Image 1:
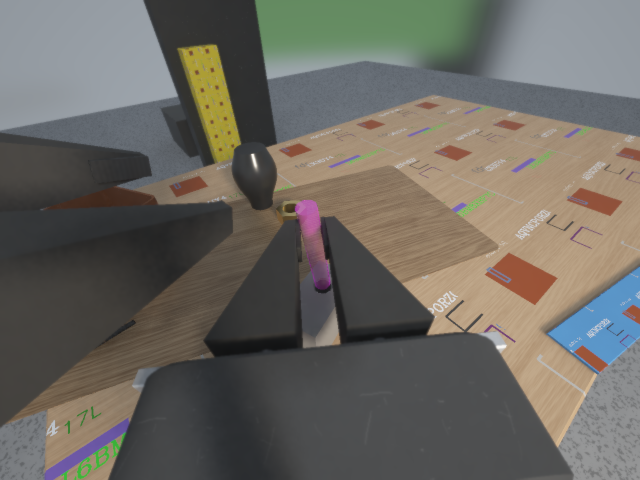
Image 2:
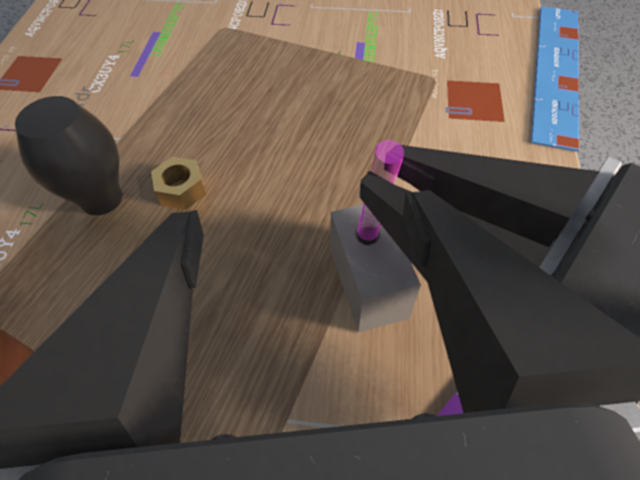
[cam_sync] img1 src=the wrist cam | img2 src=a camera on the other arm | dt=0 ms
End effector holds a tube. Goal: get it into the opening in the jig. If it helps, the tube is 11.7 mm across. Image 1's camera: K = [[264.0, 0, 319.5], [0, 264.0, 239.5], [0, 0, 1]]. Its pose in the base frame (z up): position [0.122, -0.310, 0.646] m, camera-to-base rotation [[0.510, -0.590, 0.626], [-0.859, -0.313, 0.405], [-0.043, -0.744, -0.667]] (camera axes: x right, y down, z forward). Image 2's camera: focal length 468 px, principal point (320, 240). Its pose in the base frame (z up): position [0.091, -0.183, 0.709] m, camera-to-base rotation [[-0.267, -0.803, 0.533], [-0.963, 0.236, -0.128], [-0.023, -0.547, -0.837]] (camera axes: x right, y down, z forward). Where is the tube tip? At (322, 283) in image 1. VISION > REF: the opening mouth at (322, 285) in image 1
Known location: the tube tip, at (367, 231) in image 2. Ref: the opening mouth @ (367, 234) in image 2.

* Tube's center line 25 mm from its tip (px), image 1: (318, 263)
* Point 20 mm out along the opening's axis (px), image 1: (321, 267)
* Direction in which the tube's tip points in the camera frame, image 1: [0.12, 0.64, 0.76]
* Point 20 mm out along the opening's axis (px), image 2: (370, 213)
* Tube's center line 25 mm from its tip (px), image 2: (373, 210)
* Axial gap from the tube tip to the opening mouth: 2.7 mm
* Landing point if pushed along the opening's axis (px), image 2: (367, 234)
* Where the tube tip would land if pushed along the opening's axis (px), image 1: (322, 285)
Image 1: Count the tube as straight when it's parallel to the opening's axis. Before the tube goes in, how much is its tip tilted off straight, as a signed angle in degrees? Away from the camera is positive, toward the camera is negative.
+8°
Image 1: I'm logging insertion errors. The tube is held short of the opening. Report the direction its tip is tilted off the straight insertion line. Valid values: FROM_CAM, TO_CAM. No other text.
FROM_CAM
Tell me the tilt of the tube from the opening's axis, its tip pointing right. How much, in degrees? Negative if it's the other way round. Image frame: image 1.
+5
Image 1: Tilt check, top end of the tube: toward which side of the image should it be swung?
Right
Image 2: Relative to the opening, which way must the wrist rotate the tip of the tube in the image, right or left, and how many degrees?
Right, 4 degrees
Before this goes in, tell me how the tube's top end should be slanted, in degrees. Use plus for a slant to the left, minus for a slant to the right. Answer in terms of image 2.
+4°
